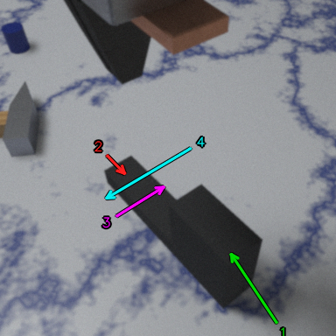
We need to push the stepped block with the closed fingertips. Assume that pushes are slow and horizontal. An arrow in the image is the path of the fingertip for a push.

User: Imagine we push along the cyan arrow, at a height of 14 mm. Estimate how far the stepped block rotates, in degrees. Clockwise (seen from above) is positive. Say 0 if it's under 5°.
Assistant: -27
